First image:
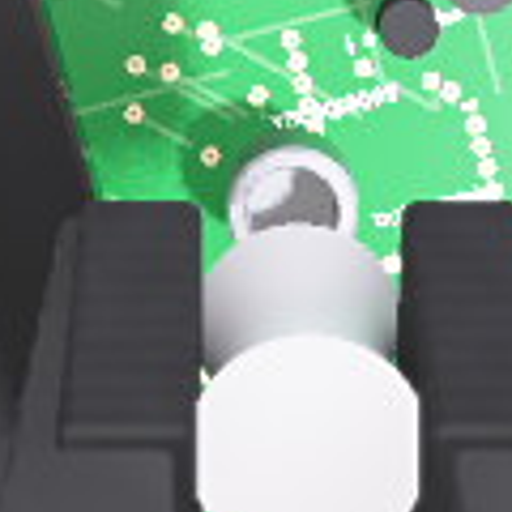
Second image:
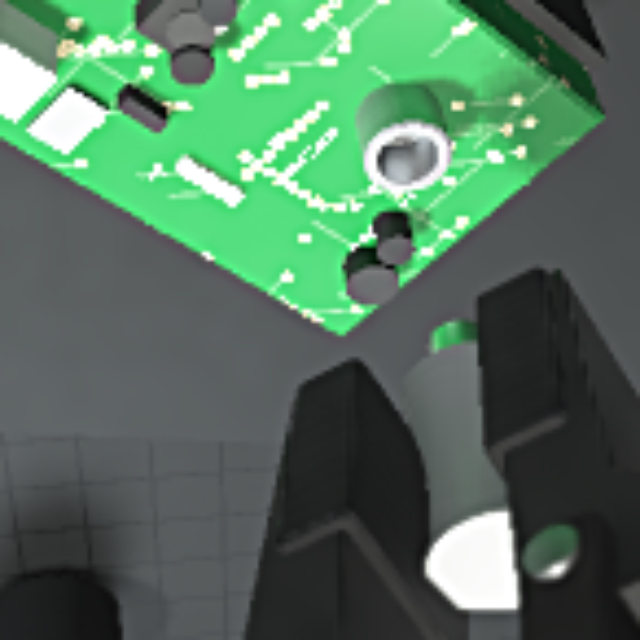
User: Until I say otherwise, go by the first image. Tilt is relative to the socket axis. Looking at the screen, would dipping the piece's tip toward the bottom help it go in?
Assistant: Yes

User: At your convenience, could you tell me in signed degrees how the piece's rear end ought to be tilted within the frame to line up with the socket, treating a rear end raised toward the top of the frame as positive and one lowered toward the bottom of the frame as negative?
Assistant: +3.0°

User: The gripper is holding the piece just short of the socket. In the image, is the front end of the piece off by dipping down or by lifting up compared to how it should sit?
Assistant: up

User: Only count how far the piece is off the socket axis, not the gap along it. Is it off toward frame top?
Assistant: Yes

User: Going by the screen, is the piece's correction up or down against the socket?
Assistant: The correction is down on the screen.
